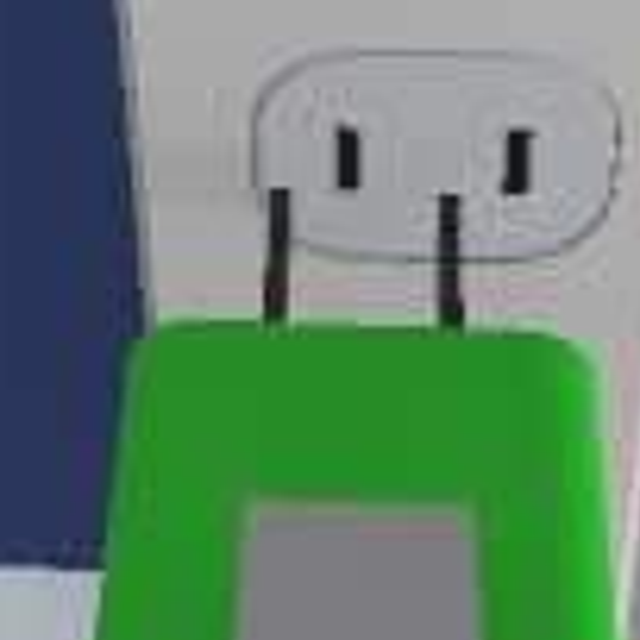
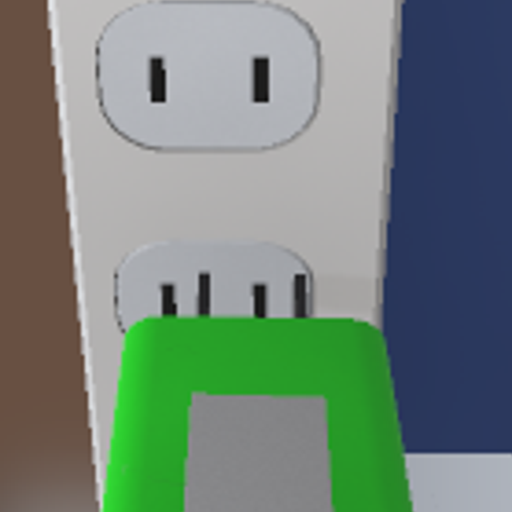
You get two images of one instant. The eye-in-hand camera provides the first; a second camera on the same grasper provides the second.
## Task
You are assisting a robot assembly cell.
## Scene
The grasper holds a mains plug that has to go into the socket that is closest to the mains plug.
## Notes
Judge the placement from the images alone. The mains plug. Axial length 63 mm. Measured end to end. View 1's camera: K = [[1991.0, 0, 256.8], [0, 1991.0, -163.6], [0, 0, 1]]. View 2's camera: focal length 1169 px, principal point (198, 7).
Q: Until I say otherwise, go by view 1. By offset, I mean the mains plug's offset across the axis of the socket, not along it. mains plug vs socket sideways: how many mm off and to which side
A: 5.2 mm, left
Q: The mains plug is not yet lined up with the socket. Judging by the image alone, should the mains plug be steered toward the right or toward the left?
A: Toward the right
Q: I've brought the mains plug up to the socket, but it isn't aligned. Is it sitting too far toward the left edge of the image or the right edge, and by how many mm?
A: The left edge, 5.2 mm
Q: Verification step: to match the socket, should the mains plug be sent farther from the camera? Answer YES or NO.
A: NO
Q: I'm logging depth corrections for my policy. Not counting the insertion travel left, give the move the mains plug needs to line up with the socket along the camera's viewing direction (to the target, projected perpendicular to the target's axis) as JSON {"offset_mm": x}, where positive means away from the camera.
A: {"offset_mm": -3.9}
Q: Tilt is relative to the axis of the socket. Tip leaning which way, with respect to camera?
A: Toward the camera.
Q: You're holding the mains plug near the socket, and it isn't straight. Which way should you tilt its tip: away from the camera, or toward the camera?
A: away
